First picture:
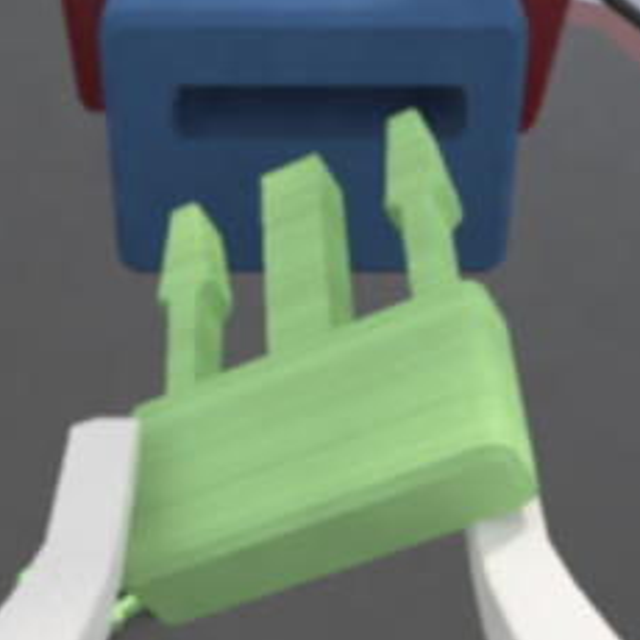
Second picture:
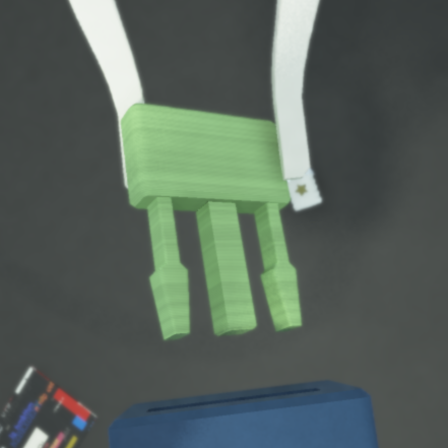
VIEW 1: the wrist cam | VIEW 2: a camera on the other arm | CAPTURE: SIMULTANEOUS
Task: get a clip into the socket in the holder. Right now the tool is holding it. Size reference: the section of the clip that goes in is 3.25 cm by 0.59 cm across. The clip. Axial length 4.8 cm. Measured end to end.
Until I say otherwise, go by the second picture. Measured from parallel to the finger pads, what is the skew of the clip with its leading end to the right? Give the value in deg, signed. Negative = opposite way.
+2

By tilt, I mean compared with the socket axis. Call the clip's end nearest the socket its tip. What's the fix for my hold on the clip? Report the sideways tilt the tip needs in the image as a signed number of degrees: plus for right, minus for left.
-3°

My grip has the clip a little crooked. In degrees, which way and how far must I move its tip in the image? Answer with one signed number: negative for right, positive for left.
3°

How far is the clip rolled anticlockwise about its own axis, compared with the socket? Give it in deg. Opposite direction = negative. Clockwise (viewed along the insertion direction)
+27

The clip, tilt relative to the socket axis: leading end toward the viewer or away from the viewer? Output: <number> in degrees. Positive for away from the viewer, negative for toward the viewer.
-8

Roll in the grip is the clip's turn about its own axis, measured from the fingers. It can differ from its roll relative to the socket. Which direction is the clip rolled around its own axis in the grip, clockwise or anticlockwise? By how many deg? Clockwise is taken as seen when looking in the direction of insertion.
Anticlockwise, 27°

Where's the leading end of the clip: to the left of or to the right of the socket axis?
Right

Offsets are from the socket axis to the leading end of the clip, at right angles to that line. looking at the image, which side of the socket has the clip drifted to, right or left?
right

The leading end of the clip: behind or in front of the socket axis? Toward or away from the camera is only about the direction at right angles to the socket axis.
Behind

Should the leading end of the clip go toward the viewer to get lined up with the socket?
Yes
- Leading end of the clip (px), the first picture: (301, 181)
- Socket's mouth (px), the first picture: (318, 112)
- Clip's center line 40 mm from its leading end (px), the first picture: (320, 469)
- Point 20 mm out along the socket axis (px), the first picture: (320, 206)
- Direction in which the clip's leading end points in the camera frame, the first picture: [-0.04, -0.69, 0.72]
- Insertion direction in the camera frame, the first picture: [0.00, -0.59, 0.81]
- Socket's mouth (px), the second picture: (234, 399)
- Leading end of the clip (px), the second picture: (235, 332)
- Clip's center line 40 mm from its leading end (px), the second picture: (206, 153)
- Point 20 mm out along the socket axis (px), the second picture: (222, 297)
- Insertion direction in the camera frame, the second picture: [0.12, 0.98, -0.18]
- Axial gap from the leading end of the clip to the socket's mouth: 0.0128 m
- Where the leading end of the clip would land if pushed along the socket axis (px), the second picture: (243, 397)
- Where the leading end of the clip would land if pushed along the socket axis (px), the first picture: (301, 123)
